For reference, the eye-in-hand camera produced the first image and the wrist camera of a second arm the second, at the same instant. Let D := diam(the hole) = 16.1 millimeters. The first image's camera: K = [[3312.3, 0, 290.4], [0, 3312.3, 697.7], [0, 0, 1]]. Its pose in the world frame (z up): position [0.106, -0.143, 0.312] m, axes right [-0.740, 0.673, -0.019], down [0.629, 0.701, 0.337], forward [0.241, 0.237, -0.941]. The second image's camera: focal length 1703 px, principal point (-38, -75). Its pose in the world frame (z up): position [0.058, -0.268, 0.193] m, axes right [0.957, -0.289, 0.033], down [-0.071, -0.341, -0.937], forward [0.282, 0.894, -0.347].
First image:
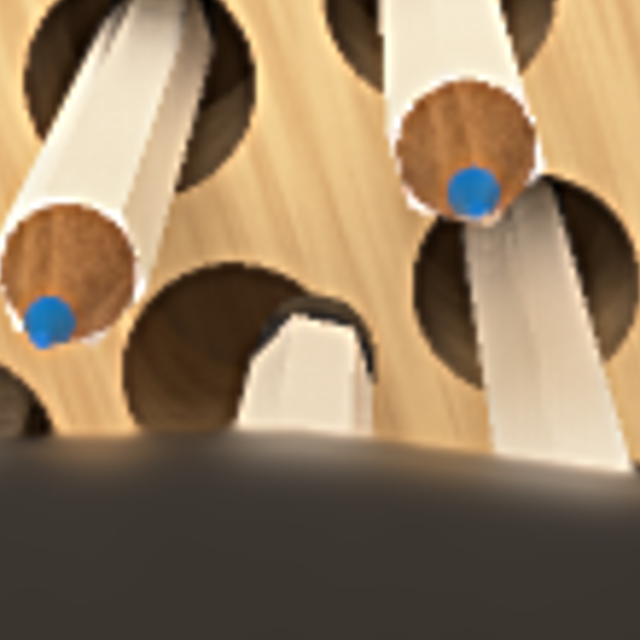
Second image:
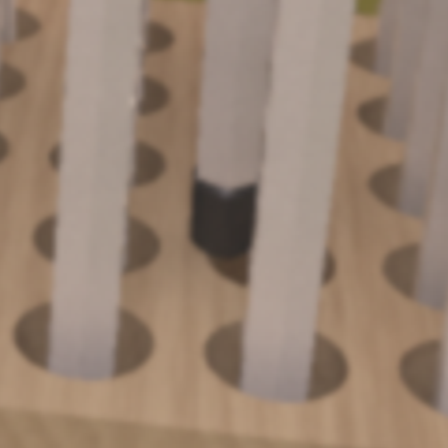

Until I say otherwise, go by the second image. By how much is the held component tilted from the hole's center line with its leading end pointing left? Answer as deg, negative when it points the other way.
-1
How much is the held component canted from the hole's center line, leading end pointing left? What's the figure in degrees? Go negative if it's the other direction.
-1
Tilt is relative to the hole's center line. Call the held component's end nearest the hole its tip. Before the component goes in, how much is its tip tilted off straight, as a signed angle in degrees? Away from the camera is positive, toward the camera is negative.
+6°
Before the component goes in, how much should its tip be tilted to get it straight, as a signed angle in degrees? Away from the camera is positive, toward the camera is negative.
-6°
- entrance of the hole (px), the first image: (234, 374)
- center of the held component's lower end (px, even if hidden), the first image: (315, 352)
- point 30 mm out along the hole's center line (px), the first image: (217, 492)
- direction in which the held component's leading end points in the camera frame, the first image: [0.02, -0.24, 0.97]
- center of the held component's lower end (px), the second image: (221, 243)
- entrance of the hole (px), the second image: (270, 258)
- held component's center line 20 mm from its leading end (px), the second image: (232, 104)
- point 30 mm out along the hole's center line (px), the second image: (295, 35)
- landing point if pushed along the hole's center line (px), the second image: (220, 254)
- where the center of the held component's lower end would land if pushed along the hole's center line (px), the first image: (315, 346)
